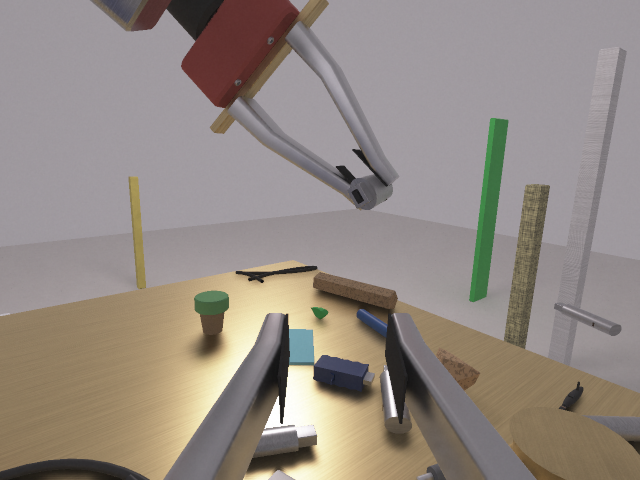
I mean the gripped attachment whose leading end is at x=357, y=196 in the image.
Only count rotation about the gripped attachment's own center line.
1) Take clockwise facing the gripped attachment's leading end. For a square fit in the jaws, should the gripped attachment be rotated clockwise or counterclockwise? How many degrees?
Counterclockwise, 12.7 degrees
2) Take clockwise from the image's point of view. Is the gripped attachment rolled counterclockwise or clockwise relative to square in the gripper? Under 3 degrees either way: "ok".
Clockwise
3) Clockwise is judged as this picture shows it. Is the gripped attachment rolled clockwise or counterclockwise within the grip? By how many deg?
Clockwise, 12.7 degrees
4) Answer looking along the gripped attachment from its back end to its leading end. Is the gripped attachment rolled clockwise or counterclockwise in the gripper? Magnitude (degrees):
Counterclockwise, 12.7 degrees
